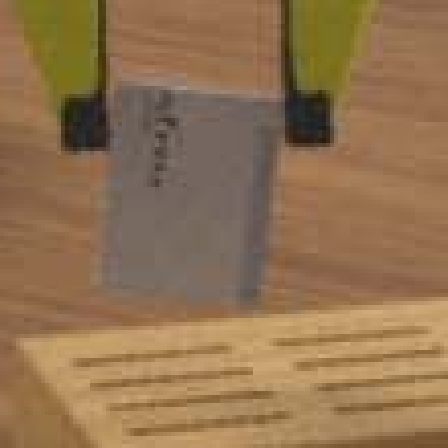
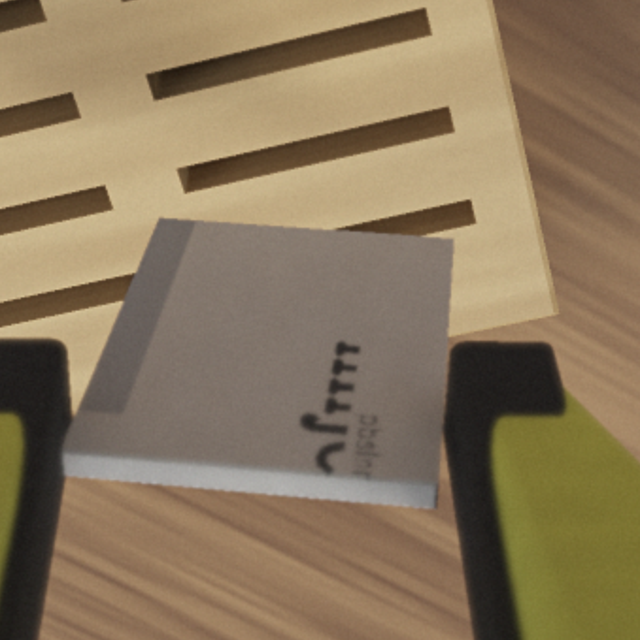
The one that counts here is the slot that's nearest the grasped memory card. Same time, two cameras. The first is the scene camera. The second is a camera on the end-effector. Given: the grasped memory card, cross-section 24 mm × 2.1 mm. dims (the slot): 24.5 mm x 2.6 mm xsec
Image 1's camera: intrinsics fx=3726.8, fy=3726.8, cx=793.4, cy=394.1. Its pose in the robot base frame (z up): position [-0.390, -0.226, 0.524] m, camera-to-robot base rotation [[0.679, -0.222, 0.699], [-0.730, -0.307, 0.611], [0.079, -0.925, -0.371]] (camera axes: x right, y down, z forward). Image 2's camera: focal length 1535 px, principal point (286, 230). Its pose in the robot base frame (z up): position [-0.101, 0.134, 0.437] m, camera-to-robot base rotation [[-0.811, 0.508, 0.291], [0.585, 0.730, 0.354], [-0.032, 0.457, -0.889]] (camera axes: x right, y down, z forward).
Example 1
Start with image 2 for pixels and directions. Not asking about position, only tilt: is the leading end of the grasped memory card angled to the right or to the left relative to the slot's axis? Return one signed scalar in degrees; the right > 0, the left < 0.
5

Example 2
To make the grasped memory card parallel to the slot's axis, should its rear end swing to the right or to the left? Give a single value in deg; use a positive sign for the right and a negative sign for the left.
5

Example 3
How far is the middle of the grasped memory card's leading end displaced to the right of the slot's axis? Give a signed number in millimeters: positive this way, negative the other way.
-0.4

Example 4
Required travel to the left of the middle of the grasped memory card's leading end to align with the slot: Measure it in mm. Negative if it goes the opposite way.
-0.4

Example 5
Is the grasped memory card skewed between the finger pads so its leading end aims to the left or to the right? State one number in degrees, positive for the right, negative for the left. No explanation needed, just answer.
8

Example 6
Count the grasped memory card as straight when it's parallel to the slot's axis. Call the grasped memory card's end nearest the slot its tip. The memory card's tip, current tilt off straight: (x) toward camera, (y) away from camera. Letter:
x

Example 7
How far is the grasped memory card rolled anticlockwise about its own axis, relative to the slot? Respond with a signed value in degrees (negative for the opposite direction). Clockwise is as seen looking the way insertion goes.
-16

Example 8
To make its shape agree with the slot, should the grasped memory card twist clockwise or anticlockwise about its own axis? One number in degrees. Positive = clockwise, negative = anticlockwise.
-16

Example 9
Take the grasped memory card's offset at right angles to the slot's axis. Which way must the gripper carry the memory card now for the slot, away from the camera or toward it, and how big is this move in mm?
Toward the camera, 2.5 mm.
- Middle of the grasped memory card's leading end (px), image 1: (176, 297)
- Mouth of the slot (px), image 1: (171, 378)
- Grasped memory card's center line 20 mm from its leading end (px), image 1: (191, 168)
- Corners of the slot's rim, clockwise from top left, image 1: (88, 383), (248, 367), (254, 373), (93, 389)
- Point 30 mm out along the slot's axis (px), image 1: (175, 185)
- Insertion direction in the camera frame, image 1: [-0.08, 0.93, 0.37]
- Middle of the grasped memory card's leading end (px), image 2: (305, 238)
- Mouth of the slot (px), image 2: (314, 150)
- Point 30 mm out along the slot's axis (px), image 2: (307, 326)
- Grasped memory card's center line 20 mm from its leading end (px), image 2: (272, 374)
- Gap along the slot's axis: 11.8 mm
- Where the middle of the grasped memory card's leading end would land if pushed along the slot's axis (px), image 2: (308, 176)
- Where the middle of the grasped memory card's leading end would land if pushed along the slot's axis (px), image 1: (174, 371)

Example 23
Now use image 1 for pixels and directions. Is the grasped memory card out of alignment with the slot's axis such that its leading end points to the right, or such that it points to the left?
Left

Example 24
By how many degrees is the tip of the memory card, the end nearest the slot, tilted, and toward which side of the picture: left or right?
5° to the left
